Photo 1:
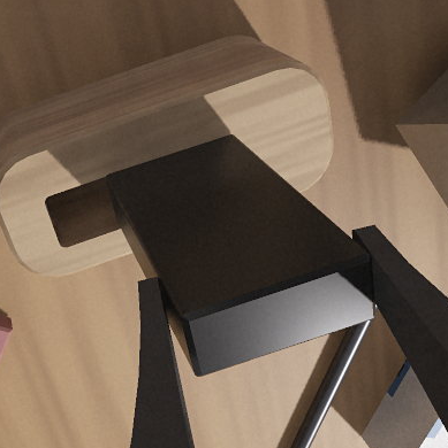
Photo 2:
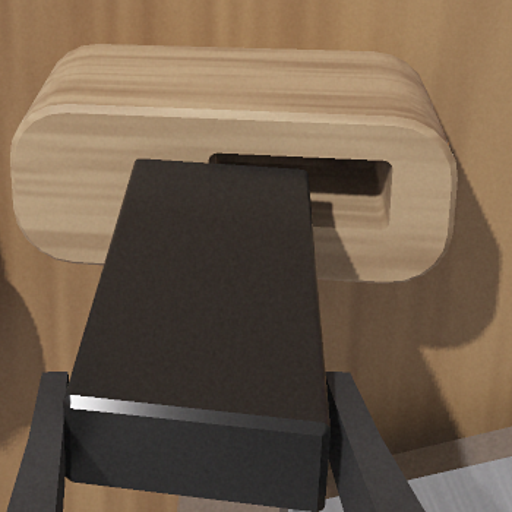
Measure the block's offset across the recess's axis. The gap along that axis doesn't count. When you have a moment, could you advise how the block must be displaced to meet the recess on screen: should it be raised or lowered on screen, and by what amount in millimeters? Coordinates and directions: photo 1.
Lowered, 3.5 mm
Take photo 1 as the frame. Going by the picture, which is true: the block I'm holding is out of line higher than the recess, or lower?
higher
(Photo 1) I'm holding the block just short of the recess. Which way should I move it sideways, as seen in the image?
Left.
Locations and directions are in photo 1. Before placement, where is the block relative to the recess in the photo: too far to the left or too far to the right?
It's too far to the right.
